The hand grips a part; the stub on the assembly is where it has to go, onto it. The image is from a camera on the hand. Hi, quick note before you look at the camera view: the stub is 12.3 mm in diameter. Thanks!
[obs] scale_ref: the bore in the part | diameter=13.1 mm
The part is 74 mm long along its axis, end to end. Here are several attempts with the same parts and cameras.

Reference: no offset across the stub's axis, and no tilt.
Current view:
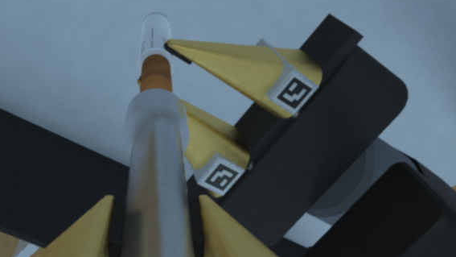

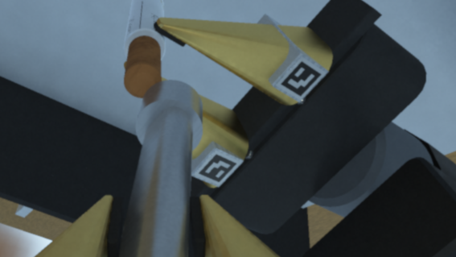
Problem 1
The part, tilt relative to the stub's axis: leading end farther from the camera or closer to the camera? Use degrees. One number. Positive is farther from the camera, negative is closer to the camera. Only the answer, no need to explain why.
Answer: 1.3
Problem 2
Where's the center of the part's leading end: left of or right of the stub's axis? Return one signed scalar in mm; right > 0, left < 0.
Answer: 9.5
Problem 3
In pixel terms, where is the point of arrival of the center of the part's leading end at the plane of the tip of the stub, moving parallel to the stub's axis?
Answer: [171, 105]
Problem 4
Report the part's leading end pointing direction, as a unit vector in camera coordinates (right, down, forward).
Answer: [0.09, -0.34, 0.93]
